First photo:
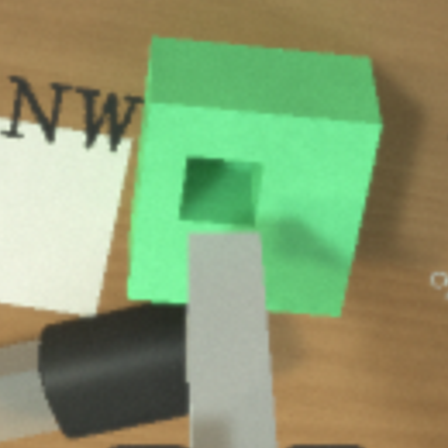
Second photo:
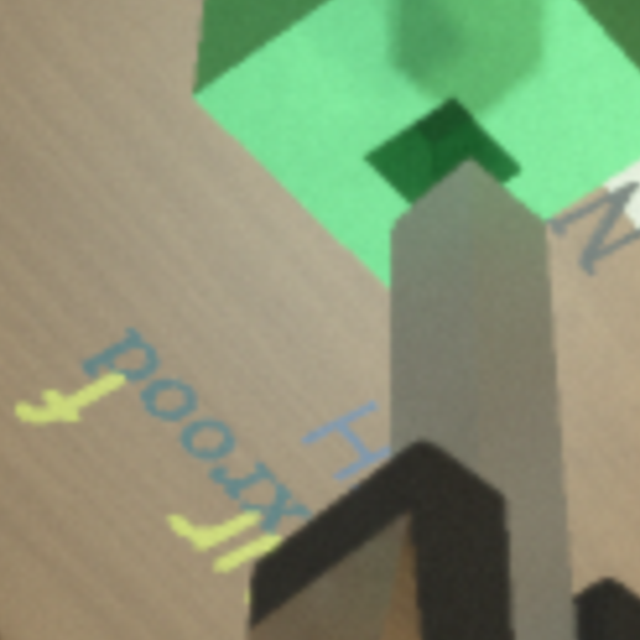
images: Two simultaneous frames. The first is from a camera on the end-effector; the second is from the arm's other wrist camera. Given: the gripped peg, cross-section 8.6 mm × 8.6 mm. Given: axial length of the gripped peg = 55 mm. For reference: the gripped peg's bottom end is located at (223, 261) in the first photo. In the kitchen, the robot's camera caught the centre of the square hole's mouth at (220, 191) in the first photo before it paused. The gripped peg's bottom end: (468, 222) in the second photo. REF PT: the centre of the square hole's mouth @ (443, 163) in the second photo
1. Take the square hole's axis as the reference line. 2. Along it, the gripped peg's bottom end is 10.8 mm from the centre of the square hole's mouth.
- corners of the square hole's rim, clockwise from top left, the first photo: (186, 155), (264, 163), (253, 226), (178, 220)
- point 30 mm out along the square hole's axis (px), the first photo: (226, 346)
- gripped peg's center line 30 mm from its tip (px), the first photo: (231, 431)
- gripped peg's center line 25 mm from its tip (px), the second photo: (475, 428)
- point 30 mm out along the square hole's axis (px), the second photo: (449, 398)
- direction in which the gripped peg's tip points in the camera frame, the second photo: [0.01, -0.61, 0.79]
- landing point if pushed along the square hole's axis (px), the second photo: (466, 144)
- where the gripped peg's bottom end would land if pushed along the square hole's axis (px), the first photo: (221, 209)

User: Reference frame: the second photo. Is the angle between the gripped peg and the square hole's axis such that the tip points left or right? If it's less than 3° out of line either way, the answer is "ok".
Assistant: ok

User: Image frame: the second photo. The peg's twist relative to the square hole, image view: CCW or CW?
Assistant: CCW

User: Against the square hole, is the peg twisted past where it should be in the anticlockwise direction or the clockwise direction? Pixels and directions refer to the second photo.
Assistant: anticlockwise

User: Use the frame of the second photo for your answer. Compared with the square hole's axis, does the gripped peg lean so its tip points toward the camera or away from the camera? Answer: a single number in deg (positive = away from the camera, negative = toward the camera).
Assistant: 0

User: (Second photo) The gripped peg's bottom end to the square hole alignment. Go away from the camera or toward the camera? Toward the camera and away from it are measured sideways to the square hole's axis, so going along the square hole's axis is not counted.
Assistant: away

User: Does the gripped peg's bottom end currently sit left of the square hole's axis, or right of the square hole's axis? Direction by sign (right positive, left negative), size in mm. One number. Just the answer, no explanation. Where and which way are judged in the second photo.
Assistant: 1.9

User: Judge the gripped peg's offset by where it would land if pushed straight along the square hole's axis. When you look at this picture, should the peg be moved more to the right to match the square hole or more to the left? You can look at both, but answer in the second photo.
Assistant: left
